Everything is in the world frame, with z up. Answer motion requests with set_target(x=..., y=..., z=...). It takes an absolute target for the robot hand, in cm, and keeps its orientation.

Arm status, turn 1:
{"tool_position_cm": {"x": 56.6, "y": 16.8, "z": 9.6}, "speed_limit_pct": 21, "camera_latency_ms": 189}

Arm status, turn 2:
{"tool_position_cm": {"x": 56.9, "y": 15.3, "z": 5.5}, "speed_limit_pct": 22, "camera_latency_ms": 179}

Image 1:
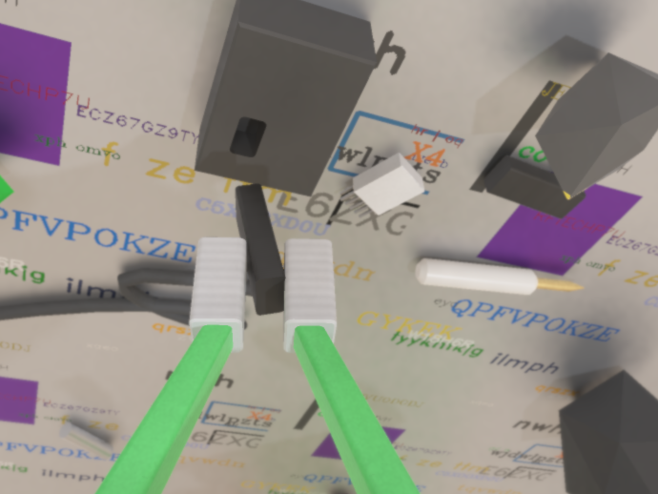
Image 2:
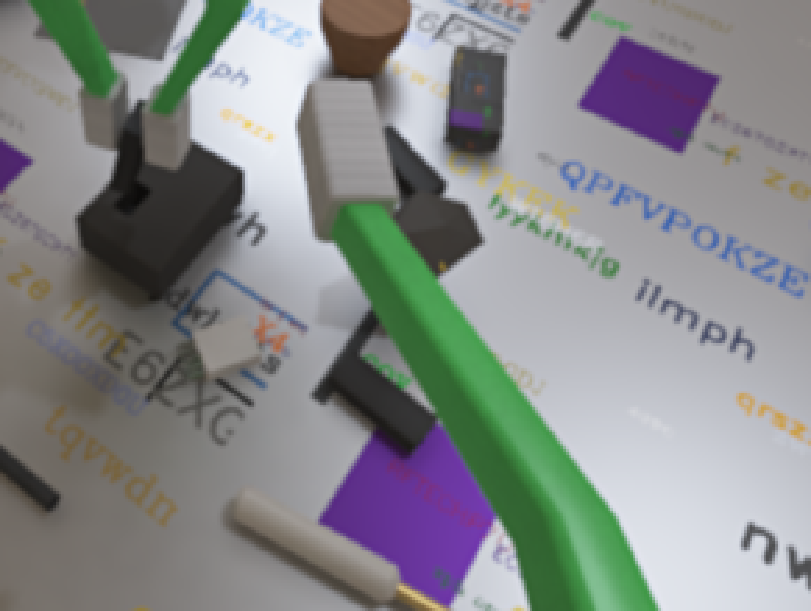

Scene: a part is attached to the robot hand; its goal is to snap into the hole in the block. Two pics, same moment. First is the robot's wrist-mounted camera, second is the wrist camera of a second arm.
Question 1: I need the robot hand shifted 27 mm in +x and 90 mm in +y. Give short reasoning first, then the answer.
Now at {"x": 56.9, "y": 15.3, "z": 5.5}
Move by {"x": 2.7, "y": 9.0, "z": 0.0}
x: 56.9 + 2.7 = 59.6
y: 15.3 + 9.0 = 24.3
z: 5.5 + 0.0 = 5.5
Final answer: set_target(x=59.6, y=24.3, z=5.5)

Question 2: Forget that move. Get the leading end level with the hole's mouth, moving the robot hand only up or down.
set_target(x=56.9, y=15.3, z=3.6)
